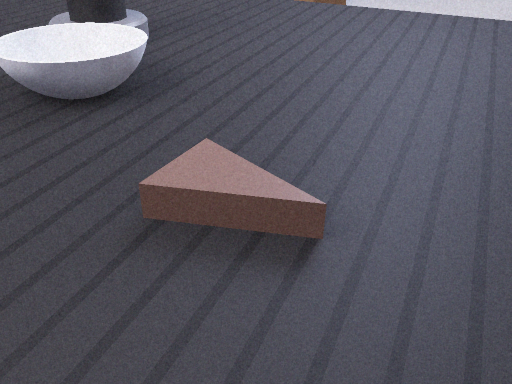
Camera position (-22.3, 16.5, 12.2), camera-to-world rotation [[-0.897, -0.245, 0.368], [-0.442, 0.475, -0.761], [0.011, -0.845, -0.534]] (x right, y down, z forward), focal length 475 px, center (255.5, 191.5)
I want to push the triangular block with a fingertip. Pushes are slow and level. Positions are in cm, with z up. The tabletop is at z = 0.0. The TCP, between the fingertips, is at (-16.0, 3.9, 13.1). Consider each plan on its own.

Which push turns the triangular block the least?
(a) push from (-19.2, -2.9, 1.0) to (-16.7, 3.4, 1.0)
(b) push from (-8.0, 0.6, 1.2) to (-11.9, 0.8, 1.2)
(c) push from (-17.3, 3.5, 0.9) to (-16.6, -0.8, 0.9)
(b)
